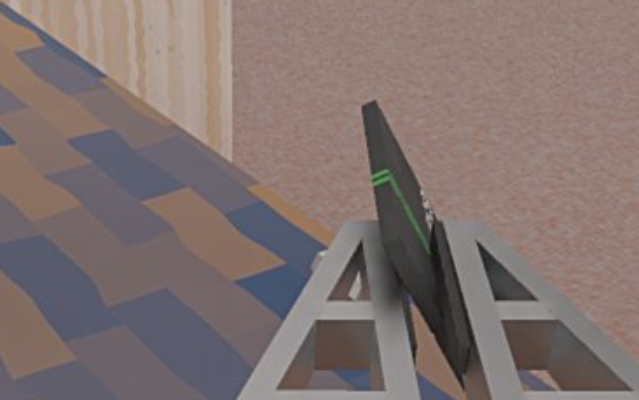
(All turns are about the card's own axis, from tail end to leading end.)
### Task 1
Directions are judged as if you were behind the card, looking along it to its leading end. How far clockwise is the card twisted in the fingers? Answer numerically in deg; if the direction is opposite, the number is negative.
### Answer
-28
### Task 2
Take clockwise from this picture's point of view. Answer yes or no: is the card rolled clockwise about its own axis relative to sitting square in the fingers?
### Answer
no
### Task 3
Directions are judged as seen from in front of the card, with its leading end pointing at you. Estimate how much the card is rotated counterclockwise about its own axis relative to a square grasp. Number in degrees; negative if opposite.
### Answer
-28
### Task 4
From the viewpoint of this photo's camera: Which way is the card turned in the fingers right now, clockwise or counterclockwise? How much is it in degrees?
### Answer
28° counterclockwise
